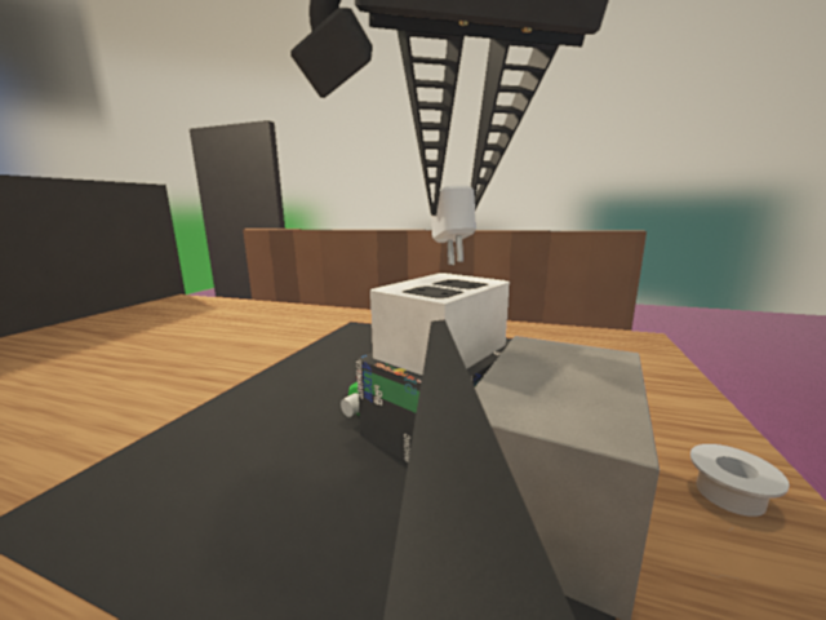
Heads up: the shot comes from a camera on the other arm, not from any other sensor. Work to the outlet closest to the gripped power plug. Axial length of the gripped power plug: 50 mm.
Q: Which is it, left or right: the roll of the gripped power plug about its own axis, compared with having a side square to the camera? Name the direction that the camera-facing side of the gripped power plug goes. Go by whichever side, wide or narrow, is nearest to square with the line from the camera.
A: right
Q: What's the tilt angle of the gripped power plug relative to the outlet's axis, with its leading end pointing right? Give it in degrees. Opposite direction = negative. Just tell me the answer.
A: 5.4
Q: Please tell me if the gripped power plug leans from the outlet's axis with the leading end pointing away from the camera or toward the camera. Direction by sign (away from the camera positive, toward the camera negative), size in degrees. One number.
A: -13.0
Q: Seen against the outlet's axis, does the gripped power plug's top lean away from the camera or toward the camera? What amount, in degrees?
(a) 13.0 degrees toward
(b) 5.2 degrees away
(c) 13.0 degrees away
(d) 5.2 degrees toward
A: c
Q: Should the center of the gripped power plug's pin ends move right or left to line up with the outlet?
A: right
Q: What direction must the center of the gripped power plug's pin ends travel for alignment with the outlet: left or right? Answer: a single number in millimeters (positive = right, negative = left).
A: 3
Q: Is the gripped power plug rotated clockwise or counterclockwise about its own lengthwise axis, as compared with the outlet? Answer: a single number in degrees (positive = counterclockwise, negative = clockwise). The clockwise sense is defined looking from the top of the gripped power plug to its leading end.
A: -36.8
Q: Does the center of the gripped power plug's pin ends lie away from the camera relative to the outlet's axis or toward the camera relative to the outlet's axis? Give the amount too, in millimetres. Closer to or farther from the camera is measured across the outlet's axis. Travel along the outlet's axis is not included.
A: Can't tell exactly from this view: probably between 13 mm toward and 7 mm away. I'd look again from closer, or from another side.
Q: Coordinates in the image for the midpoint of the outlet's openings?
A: [460, 283]
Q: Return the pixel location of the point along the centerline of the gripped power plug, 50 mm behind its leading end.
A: [450, 192]
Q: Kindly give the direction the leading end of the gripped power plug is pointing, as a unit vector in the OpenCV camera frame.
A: [0.08, 1.00, 0.03]
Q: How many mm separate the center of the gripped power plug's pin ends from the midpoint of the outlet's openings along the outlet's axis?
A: 15 mm
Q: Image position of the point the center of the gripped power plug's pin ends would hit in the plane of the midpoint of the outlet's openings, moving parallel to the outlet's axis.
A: [455, 283]
